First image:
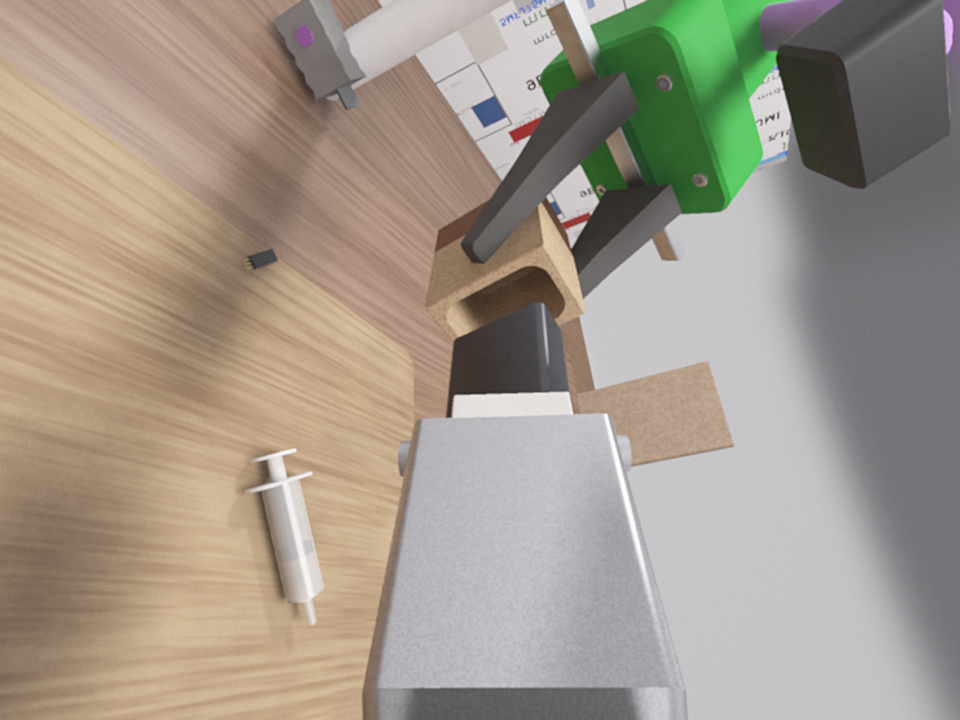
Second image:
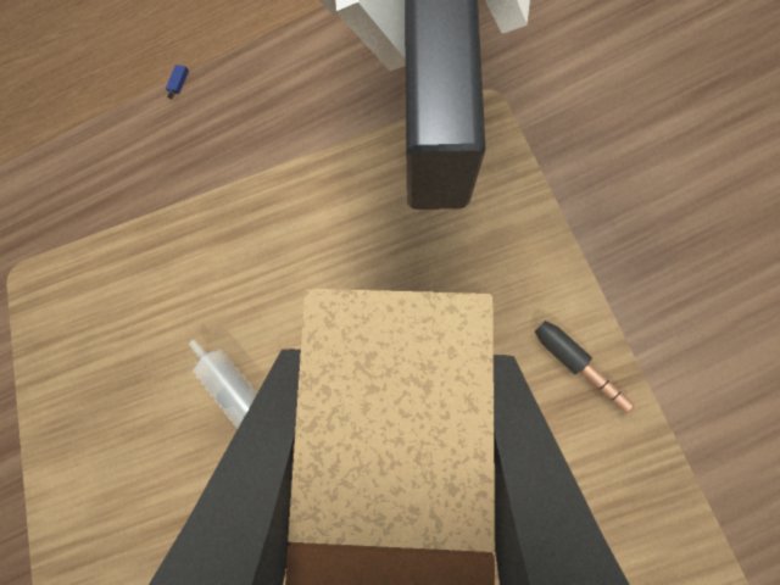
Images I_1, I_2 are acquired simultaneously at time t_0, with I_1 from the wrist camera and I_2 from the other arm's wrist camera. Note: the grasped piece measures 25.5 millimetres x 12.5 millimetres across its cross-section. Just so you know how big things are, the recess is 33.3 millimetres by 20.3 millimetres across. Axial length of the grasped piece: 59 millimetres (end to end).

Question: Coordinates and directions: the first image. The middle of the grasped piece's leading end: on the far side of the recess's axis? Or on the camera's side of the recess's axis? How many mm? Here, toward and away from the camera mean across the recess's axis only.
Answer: camera's side, 8.2 mm

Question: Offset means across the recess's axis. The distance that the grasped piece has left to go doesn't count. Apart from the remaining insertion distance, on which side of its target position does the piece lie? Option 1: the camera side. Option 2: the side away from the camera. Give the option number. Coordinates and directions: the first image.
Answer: 1

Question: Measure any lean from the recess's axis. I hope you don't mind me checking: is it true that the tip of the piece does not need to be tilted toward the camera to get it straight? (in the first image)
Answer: Yes

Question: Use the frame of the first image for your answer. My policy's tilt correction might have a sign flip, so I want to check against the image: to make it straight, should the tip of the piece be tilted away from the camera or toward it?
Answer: The tip should be tilted away from the camera.

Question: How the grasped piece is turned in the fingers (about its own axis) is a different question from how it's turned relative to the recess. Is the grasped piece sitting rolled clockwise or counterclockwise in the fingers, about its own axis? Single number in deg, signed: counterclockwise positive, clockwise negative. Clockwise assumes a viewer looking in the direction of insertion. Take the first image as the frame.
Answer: 27

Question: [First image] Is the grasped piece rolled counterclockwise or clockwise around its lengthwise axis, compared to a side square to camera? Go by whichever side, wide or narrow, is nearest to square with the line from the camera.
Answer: counterclockwise

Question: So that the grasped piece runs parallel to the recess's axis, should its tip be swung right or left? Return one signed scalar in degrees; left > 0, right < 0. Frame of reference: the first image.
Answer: 1
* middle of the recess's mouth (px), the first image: (505,311)
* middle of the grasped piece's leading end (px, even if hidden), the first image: (506,336)
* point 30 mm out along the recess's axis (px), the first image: (507,381)
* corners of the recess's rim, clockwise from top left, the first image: (438,311), (539,258), (572,311), (475,356)
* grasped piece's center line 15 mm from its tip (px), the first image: (507,379)
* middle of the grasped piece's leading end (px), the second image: (441,184)
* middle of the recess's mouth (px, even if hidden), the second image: (398,310)
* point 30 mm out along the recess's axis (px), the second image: (403,154)
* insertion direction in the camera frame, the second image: [-0.04, 0.98, -0.19]
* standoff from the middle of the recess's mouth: 22.4 mm
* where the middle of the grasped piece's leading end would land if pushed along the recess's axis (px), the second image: (440,308)
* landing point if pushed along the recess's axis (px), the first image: (505,287)

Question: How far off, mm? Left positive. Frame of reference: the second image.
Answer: -7.2 mm

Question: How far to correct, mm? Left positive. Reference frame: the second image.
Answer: 7.2 mm
